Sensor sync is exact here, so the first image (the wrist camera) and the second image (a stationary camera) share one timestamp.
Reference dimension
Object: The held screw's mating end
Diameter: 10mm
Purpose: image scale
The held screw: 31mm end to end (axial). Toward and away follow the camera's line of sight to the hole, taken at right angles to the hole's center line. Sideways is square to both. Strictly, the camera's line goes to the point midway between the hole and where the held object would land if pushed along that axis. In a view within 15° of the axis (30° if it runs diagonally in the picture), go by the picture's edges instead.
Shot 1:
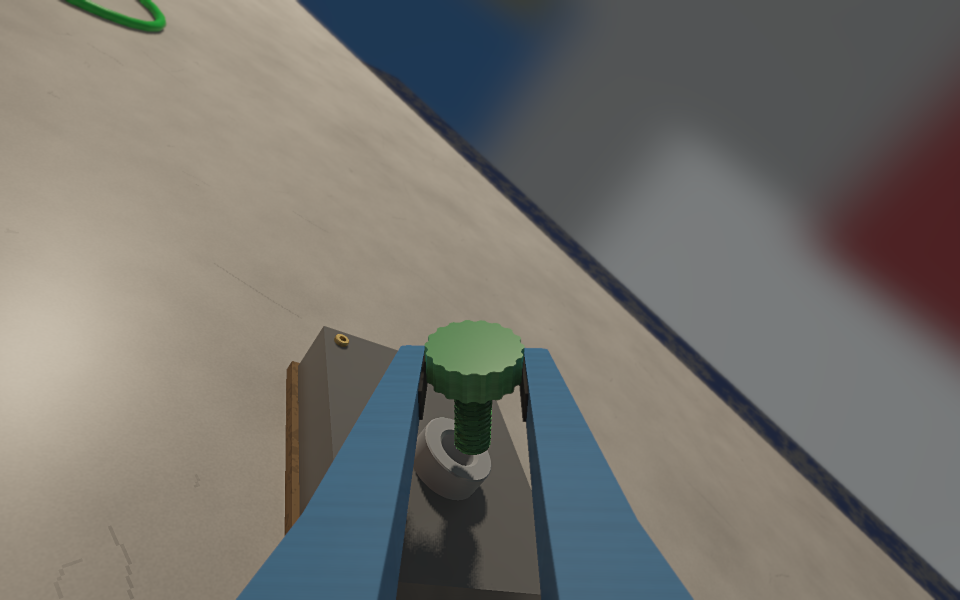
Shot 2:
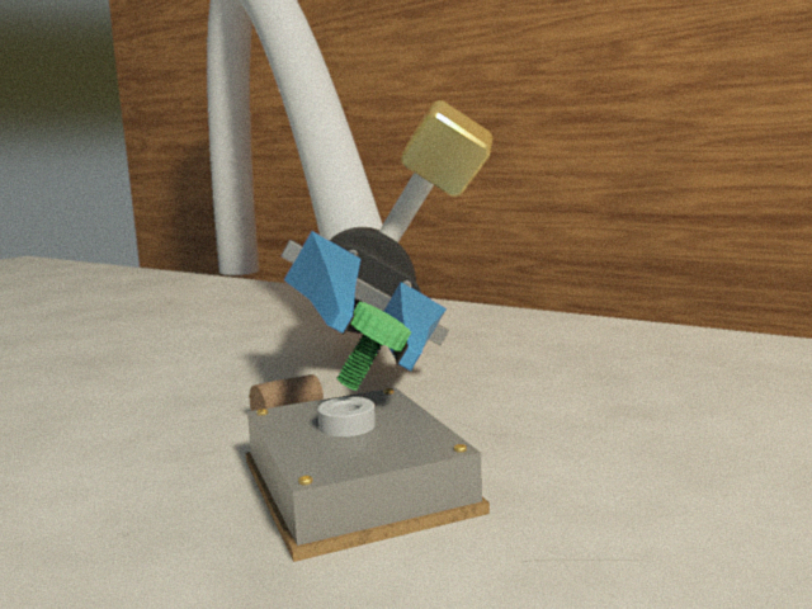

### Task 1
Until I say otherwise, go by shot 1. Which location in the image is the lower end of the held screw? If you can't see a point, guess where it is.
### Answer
(472, 442)
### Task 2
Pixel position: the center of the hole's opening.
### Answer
(459, 447)
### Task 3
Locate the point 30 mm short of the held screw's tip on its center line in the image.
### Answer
(474, 348)
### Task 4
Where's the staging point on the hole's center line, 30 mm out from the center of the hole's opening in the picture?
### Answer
(523, 373)
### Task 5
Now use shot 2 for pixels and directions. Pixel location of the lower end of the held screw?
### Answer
(346, 383)
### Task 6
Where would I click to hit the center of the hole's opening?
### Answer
(346, 405)
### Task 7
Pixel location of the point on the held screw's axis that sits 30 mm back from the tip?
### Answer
(384, 319)
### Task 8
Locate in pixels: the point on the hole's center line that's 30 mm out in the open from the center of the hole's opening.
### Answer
(341, 331)
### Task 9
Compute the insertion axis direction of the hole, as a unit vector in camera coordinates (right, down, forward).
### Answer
[0.04, 0.98, 0.20]
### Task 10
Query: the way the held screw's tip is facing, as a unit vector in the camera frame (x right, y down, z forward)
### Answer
[-0.51, 0.86, 0.10]
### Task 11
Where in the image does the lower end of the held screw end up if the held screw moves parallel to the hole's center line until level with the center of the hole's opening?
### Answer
(347, 401)
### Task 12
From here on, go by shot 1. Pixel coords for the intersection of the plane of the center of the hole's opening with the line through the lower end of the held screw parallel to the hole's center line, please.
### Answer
(457, 460)
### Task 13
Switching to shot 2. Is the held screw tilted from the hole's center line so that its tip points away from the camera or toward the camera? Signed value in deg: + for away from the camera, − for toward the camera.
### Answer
-1
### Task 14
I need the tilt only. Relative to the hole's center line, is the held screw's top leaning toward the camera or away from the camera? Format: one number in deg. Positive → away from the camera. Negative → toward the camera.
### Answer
1
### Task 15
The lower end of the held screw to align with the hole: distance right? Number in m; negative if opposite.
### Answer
-0.001
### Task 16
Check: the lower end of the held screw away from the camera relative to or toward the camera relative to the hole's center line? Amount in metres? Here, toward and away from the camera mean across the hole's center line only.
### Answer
Away, 0.005 m
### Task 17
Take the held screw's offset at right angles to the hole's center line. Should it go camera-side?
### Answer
Yes.
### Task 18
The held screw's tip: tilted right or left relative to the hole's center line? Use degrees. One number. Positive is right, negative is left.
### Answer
-33
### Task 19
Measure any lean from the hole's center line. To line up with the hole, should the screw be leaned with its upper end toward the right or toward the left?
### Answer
Its upper end should be leaned toward the left.
